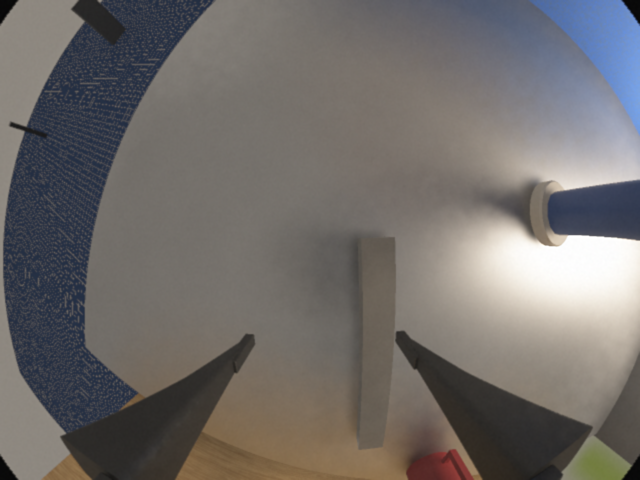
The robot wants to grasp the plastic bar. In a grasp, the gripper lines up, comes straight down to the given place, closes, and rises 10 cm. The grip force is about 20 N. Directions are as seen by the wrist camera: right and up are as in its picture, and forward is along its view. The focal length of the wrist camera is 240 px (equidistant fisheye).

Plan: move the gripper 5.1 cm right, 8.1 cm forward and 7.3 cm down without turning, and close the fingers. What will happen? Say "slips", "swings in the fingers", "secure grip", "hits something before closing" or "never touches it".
secure grip
